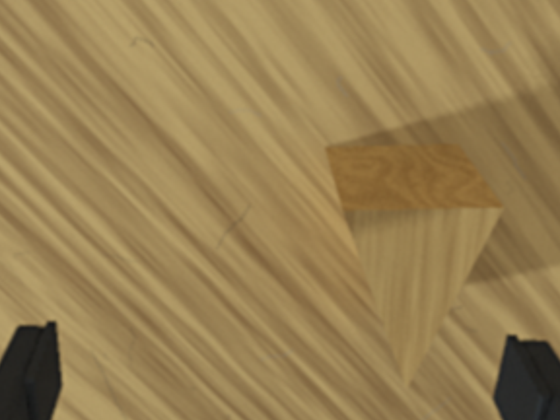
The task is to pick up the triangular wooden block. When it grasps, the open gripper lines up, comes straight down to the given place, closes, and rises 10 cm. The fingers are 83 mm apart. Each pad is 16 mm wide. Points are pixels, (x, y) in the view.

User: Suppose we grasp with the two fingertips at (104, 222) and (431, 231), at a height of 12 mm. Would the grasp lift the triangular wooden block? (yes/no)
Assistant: no
